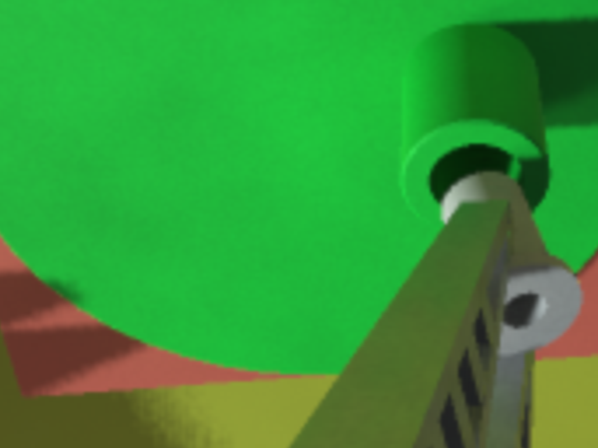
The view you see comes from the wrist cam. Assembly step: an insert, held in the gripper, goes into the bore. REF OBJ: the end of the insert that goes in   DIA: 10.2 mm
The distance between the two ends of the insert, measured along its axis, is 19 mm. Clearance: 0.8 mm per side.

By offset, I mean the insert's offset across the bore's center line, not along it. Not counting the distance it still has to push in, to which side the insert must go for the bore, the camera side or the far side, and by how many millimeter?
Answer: To the camera side, 1.9 mm.

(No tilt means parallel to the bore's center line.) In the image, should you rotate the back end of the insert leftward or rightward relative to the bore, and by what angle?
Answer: Leftward, 12°

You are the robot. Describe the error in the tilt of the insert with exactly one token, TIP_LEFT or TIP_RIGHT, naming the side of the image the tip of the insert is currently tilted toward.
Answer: TIP_LEFT

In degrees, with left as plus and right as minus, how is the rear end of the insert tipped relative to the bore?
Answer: -12°
